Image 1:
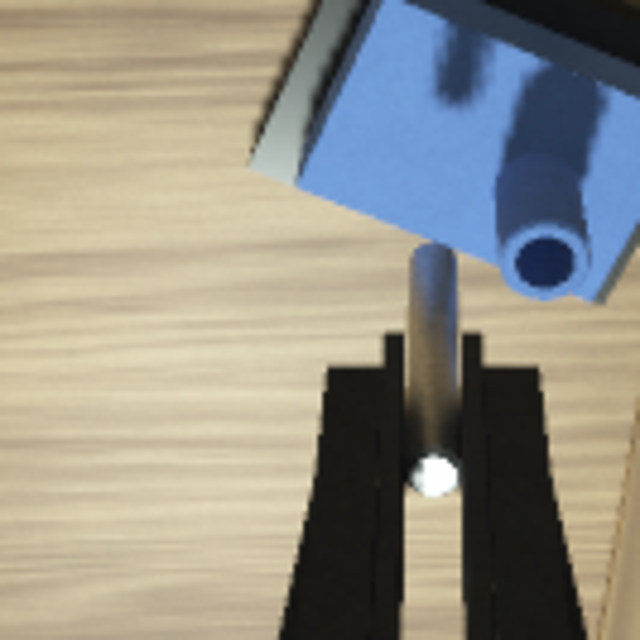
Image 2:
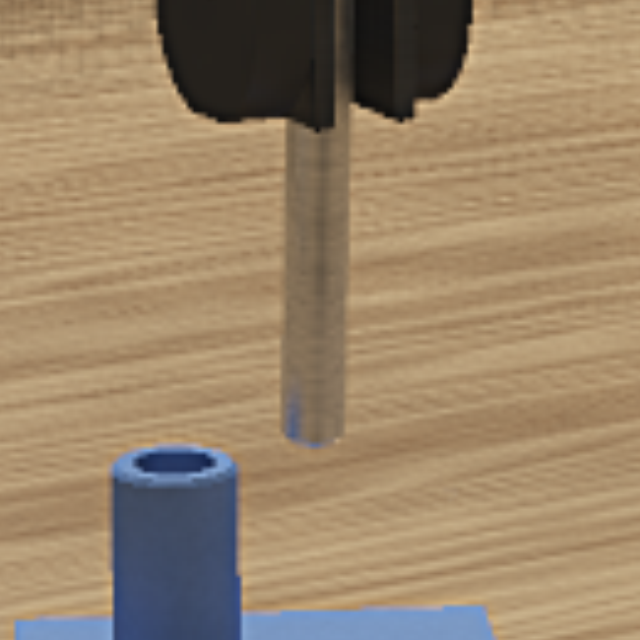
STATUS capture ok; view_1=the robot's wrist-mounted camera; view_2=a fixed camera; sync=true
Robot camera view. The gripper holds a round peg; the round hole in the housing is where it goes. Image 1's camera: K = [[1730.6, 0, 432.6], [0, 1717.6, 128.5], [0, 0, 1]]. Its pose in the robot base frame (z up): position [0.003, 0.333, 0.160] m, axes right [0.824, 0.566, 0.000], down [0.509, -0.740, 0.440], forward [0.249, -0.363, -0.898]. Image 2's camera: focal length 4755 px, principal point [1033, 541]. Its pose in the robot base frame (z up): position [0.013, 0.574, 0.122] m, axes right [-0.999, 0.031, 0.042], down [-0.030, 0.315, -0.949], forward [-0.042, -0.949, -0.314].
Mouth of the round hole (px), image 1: [545, 262]
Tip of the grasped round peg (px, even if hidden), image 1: [433, 260]
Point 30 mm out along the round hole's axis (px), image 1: [569, 469]
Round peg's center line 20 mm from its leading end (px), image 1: [433, 379]
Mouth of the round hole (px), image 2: [174, 462]
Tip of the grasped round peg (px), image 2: [312, 439]
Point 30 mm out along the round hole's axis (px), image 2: [167, 13]
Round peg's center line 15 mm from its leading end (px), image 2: [316, 223]
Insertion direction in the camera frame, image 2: [-0.04, 0.95, 0.31]
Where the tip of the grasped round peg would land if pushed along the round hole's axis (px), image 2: [312, 442]
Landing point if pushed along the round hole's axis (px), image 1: [433, 259]

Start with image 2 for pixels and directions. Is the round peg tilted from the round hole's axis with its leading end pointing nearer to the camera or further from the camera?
Further

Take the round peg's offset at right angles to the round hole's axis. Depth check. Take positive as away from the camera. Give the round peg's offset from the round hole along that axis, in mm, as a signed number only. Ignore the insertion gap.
+4.2

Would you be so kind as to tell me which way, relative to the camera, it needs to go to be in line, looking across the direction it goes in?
Toward the camera

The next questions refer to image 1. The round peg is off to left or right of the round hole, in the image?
Left

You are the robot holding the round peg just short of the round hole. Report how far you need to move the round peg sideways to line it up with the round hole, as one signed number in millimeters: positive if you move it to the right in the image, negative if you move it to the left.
+10.0 mm

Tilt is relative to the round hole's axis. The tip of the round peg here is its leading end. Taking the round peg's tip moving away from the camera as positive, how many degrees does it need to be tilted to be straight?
-3°
